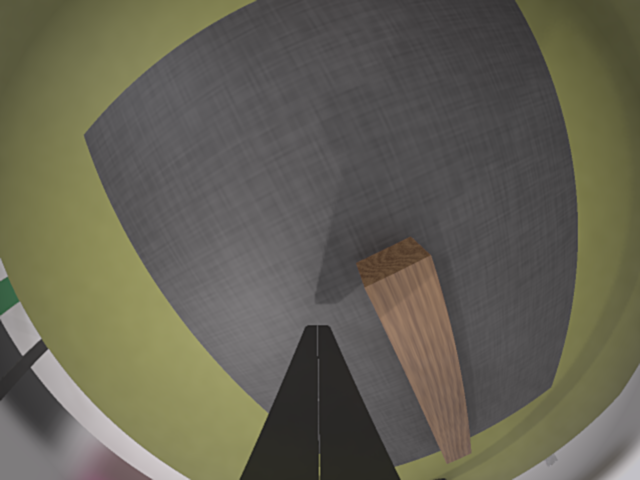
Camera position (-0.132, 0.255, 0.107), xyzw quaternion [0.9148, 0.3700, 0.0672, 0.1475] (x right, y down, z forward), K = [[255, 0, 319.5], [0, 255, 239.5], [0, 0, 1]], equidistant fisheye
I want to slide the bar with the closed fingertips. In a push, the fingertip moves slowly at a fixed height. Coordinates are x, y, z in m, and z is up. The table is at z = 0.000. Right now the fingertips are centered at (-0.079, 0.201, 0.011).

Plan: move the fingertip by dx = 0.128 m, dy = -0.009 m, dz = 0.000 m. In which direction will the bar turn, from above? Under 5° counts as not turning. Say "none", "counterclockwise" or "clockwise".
none
